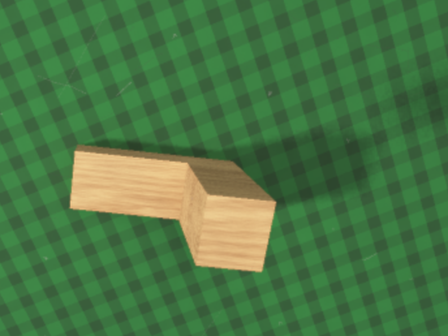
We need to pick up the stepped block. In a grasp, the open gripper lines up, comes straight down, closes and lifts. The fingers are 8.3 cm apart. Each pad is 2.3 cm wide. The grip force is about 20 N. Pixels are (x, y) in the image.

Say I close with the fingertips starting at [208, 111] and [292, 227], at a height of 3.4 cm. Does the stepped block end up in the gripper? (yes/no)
no
